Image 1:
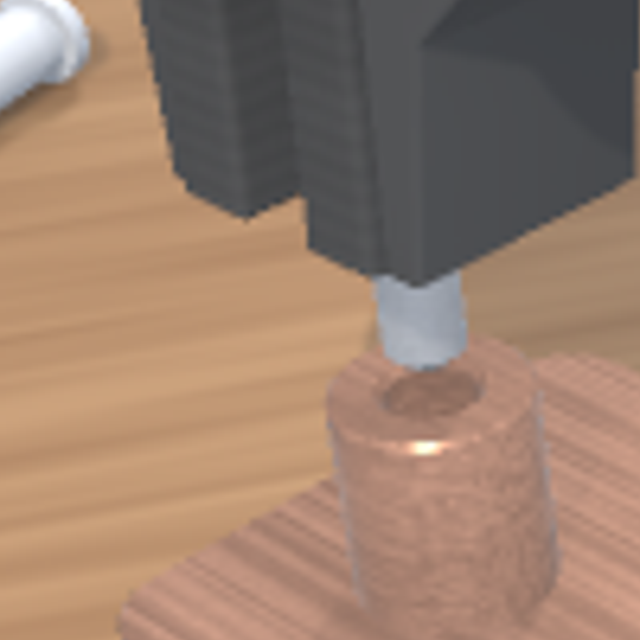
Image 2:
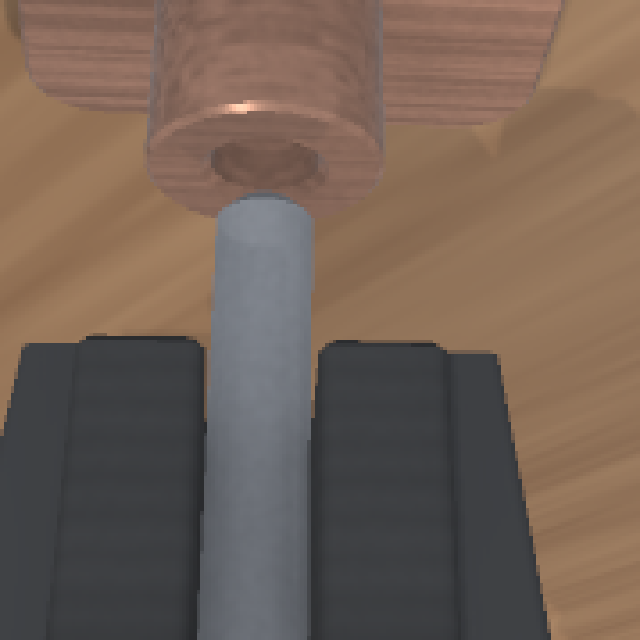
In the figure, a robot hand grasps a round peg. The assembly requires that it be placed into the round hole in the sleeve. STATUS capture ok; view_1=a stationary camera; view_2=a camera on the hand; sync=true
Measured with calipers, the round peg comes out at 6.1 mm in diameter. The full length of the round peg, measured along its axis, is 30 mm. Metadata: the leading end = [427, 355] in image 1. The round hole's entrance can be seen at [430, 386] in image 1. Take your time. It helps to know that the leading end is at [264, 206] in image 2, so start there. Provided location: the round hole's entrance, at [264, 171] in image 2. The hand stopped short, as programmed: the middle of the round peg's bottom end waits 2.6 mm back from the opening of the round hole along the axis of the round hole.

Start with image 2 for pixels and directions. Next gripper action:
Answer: It's lined up and straight, so slide it straight in.
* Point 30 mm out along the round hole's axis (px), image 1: [375, 10]
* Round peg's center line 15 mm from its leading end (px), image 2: [258, 434]
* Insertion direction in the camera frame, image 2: [0.00, -0.82, 0.58]
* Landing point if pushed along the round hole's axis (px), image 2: [265, 170]
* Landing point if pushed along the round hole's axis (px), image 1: [431, 386]
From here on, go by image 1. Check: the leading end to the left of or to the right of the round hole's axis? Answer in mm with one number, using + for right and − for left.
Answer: 0.1
